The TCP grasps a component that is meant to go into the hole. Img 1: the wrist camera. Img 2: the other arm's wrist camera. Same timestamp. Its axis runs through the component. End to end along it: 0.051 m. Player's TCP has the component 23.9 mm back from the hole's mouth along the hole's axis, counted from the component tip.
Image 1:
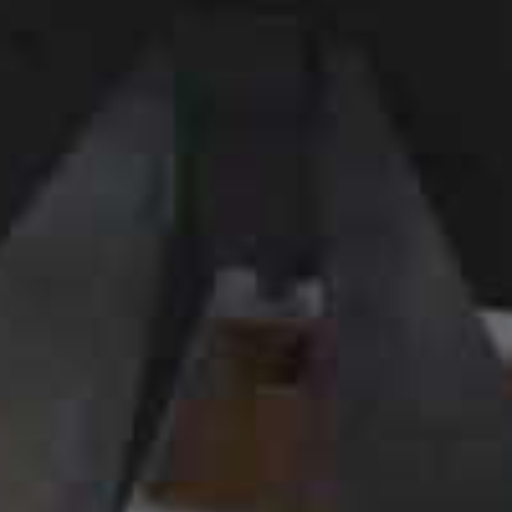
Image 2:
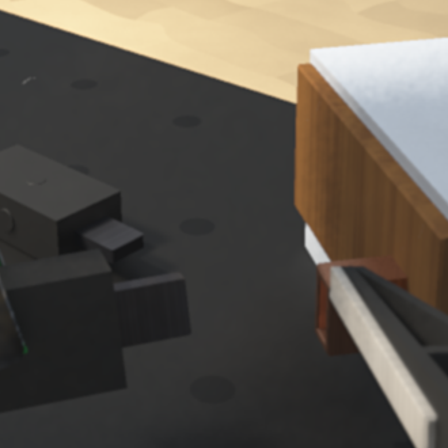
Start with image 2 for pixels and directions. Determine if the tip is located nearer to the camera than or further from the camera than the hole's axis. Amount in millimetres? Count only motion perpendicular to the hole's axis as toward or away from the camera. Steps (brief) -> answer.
Image 2: tip at (185, 303), hole at (321, 309)
Image 1: tip at (276, 273), hole at (292, 351)
Let g be the gap along the axis, d the offset away from image 2's camera, and s the offset downward in image 2
s ≈ -3.6 mm
In image 2 it looks 22.3 mm out along the axis: 0.96 g + 0.27 d = 22.3
In image 1 it looks -1.5 mm across the axis (right is positive): 0.96 d - 0.29 s = -1.5
Solving: g = 24.0 mm, d = -2.7 mm
Answer: Nearer, 2.7 mm
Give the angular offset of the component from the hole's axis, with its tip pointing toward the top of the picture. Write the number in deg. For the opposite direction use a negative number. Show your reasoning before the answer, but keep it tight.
Tip at (185, 303)
20 mm back along its center line: (69, 324)
If it were straight, that would be at (68, 316)
The difference has a component of 8.8 px toward the bottom of the picture
At about 6.13 px/mm, that's 8.8 / 6.13 = 1.4 mm
Its back end leans asin(1.4 / 20) = 4° that way, so its tip points toward the top of the picture
Answer: 4
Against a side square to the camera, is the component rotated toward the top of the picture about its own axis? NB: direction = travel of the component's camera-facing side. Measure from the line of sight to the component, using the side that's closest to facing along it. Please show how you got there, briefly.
Across its tip, its midline runs from (182, 276) to (189, 329)
Square to the camera, that would run from (180, 275) to (191, 331)
So it's rolled about 21° toward the bottom of the picture
Answer: No
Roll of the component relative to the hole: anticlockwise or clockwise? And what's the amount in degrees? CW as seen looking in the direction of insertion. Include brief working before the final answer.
Across its tip, its midline runs from (182, 276) to (189, 329)
Matched to the hole, that would run from (184, 279) to (187, 326)
So it's rolled about 13° anticlockwise
Answer: Anticlockwise, 13°
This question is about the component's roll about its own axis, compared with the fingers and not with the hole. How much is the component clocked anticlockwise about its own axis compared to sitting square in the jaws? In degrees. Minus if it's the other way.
0
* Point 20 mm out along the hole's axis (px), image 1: (288, 265)
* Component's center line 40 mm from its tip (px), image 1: (249, 37)
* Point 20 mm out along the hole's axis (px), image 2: (208, 322)
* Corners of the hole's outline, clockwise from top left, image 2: (318, 277), (326, 289), (324, 342), (317, 328)
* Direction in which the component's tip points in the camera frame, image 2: [0.98, -0.15, 0.15]
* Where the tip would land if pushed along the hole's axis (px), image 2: (322, 288)
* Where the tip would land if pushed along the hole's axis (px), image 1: (282, 375)
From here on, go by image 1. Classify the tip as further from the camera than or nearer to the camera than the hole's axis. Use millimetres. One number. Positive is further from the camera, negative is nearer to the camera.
-4.2
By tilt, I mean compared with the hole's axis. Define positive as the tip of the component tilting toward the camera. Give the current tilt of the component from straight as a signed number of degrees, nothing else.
4
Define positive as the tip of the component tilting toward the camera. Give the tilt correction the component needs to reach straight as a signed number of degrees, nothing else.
-4
